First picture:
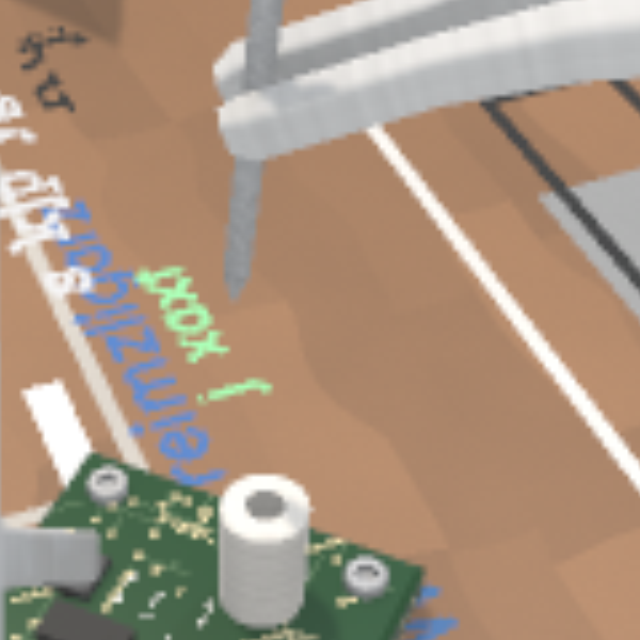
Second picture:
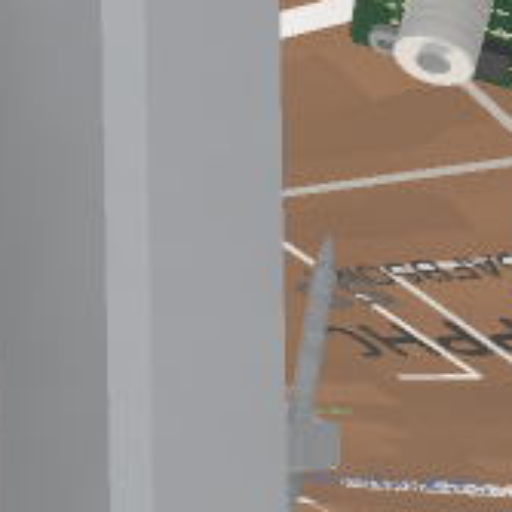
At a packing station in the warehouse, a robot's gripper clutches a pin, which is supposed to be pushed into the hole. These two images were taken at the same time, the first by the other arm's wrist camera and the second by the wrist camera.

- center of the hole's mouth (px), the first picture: (265, 505)
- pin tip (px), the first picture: (233, 300)
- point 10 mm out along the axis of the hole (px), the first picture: (267, 441)
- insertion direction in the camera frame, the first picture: [0.04, 0.62, 0.78]
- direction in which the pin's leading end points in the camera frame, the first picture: [-0.01, 0.49, 0.87]
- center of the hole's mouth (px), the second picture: (433, 63)
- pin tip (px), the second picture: (329, 236)
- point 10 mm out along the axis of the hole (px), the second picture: (411, 139)
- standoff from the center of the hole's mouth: 2.15 cm
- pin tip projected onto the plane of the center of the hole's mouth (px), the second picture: (376, 76)
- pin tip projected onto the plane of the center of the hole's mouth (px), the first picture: (231, 447)
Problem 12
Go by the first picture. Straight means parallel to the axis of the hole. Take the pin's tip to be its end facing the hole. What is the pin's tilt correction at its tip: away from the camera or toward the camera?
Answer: The tip needs 9° toward the camera.
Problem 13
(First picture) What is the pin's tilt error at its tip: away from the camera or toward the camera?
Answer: The tip is off by 9° away from the camera.
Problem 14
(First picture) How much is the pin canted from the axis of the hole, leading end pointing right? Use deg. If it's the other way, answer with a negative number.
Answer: -4
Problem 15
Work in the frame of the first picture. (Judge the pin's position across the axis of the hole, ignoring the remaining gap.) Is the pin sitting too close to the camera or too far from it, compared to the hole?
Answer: Too far
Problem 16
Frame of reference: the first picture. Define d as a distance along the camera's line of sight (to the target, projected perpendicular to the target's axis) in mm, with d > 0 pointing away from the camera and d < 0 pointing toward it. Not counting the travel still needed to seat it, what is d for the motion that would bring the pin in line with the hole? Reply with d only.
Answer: -8.3
